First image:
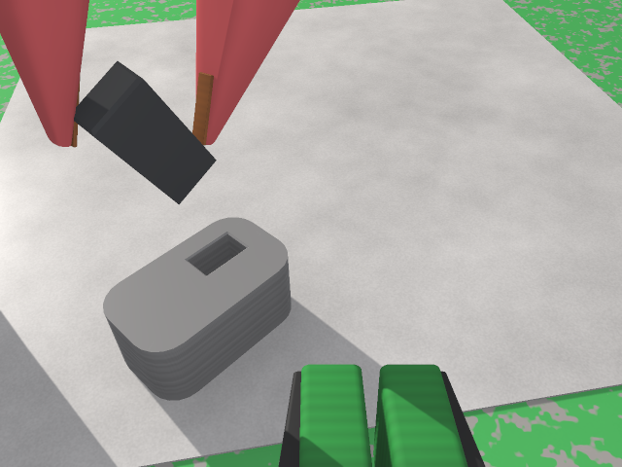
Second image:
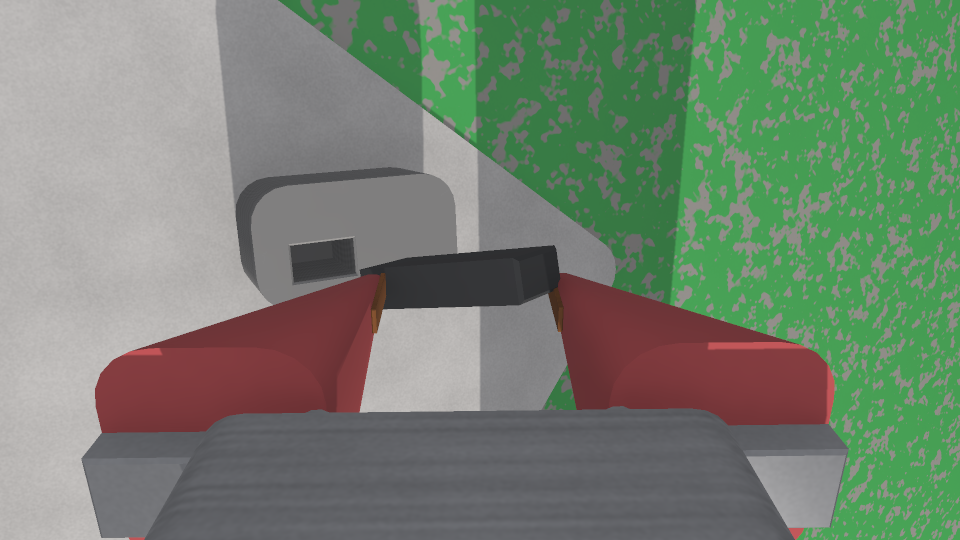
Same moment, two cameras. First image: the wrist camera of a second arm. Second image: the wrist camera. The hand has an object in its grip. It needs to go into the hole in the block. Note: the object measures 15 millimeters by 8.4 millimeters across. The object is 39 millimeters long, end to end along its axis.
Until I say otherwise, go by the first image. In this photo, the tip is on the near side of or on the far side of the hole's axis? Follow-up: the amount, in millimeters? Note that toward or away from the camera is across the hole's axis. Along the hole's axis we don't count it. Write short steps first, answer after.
The first image: tip at (188, 175), hole at (217, 253)
The second image: tip at (384, 282), hole at (324, 260)
Let g be the gap along the axis, d the offset away from the first image's camera, and s the offset to the right in the first image
s ≈ -3.5 mm
In the first image it looks 21.3 mm out along the axis: 0.72 g + 0.7 d + 0.01 s = 21.3
In the second image it looks -3.5 mm across the axis (down is positive): 0.98 d + 0.2 s = -3.5
Solving: g = 32.4 mm, d = -2.9 mm
Answer: 2.9 mm to the near side
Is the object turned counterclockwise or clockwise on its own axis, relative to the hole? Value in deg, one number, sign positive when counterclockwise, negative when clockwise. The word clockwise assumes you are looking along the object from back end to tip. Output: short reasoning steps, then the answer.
Across its tip, its midline runs from (171, 195) to (205, 155)
Matched to the hole, that would run from (171, 195) to (205, 155)
So it's rolled about 0°
Answer: 0
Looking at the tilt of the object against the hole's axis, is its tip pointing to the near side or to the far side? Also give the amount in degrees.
24° to the far side
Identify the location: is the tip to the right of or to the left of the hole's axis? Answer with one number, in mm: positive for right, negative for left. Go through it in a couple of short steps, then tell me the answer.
Tip at (188, 175), hole at (217, 253)
Gap along the axis ≈ 32.6 mm
Pushed straight in, it lands at (206, 262)
Its miss has a component of 11.8 px left
Scale that way ≈ 3.35 px/mm
Offset = 11.8 / 3.35 = 3.5 mm
Answer: -3.5
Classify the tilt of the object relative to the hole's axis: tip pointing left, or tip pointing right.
Right
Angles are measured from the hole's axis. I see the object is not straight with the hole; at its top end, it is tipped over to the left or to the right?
It is tipped to the left.
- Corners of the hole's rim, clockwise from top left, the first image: (187, 259), (227, 232), (246, 246), (206, 274)
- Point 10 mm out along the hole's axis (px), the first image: (212, 229)
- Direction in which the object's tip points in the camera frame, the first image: [0.23, 0.31, 0.92]
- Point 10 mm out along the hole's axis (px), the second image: (335, 268)
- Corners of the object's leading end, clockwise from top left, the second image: (360, 272), (403, 261), (407, 292), (365, 305)
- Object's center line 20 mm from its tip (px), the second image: (459, 278)
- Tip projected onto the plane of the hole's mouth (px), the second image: (341, 255)
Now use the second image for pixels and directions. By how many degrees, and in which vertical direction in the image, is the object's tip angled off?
10° down
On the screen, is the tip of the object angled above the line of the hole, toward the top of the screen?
No
